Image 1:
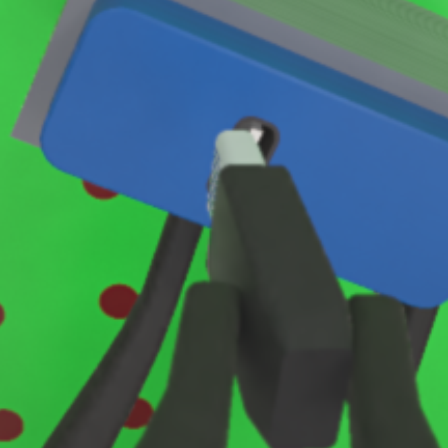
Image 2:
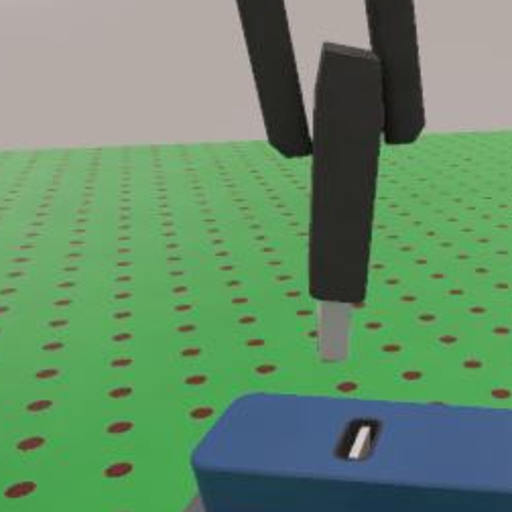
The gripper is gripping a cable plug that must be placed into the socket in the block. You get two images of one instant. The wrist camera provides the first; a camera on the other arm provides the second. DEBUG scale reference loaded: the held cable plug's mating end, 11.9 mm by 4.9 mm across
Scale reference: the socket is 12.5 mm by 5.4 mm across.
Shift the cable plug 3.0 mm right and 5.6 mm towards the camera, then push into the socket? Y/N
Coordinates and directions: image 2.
No. Tilt the cable plug's tail end 9° left and 3° away from the camera, pivoting on its leading end. Roll it 17° clockwise, as seen from its tail end. Then make that move, and slide it straight in.
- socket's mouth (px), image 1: (243, 161)
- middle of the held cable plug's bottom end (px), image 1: (230, 172)
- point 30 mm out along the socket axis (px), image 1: (253, 274)
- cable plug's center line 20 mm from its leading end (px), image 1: (262, 263)
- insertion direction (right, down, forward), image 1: [-0.07, -0.33, 0.94]
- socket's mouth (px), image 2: (359, 438)
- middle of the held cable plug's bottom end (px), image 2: (331, 344)
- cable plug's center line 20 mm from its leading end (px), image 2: (339, 223)
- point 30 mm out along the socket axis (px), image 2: (343, 268)
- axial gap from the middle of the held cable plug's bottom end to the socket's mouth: 15.5 mm
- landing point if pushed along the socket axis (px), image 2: (340, 423)
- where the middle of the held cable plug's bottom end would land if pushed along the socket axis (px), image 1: (227, 123)
